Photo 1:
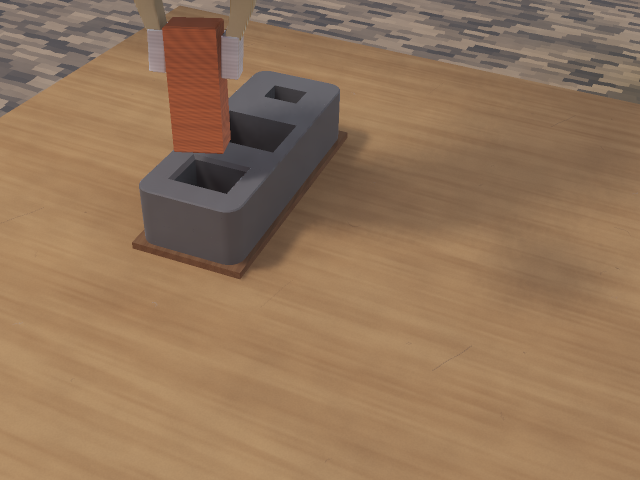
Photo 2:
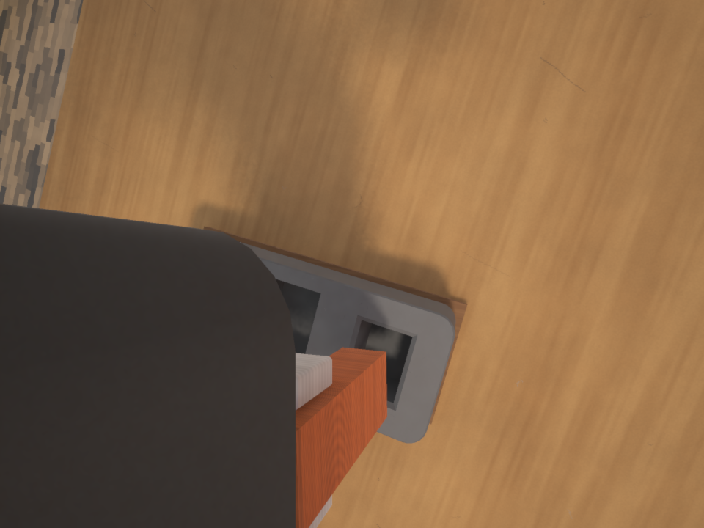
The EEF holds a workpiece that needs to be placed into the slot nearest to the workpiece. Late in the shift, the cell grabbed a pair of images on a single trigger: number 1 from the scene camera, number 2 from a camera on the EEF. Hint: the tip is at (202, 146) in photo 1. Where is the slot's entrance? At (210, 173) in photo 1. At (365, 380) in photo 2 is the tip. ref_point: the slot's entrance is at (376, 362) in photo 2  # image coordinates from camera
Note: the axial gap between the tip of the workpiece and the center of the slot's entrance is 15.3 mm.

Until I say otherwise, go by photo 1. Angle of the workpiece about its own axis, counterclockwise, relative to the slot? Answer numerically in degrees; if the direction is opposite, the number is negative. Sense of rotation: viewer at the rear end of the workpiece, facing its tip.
+15.9

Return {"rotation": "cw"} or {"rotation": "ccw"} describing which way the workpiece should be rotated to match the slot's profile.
{"rotation": "cw"}

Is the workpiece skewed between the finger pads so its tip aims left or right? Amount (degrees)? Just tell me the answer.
right, 3.8°

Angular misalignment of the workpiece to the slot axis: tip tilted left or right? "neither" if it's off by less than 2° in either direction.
neither

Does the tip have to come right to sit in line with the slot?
yes

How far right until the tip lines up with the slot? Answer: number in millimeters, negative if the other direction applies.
+2.8

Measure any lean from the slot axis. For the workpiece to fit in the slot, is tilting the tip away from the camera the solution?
Yes

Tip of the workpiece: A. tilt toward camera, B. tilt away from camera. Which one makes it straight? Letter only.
B

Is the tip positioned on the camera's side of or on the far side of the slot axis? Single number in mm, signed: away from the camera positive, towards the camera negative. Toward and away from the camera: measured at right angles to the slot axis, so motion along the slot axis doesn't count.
+2.0

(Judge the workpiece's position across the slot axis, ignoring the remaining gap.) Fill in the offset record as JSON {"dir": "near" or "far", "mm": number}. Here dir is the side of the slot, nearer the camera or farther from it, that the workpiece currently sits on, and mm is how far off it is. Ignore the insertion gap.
{"dir": "far", "mm": 2.0}

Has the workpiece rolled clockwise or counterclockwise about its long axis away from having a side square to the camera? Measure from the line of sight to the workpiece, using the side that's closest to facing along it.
clockwise
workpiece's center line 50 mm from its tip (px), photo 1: (195, 51)
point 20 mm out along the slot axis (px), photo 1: (207, 140)
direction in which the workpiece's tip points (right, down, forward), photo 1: [0.00, 0.87, 0.50]
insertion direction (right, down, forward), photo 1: [-0.03, 0.79, 0.61]
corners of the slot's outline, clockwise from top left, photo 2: (360, 320), (411, 337), (392, 404), (342, 385)
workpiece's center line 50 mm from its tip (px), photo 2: (298, 444)
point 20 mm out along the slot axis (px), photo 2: (365, 376)
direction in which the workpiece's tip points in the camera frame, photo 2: [0.40, -0.07, 0.92]
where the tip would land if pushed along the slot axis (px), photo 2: (373, 369)
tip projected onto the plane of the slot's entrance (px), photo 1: (204, 171)

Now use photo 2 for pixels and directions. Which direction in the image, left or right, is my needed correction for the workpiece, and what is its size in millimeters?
Right, 1.2 mm

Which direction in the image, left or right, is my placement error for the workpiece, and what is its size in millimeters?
Left, 1.2 mm
